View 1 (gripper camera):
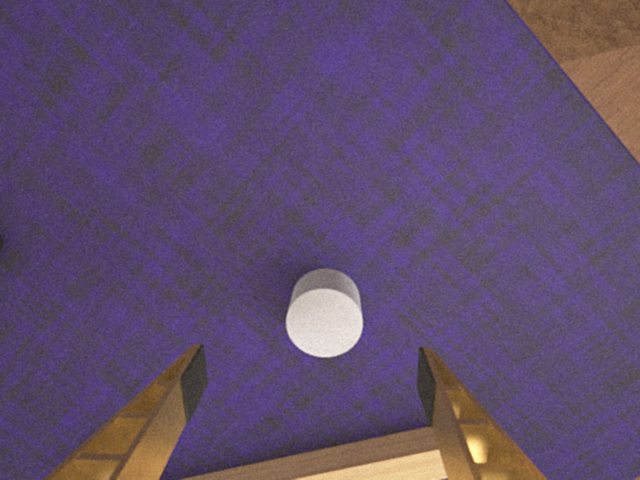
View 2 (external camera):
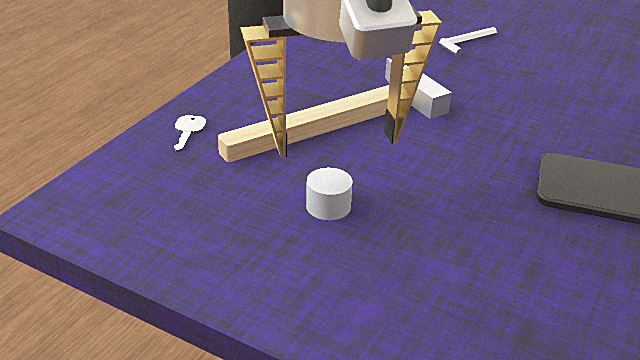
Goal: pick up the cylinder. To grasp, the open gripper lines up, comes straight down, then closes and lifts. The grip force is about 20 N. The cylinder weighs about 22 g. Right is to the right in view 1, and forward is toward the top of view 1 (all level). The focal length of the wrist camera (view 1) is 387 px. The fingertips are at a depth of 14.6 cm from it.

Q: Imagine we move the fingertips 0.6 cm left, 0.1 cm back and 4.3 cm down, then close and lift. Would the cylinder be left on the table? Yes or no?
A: No

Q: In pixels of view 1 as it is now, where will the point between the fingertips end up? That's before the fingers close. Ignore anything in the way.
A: (304, 312)

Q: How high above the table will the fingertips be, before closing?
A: 1.5 cm

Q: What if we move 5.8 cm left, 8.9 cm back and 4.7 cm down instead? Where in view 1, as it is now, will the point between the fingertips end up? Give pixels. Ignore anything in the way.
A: (215, 448)
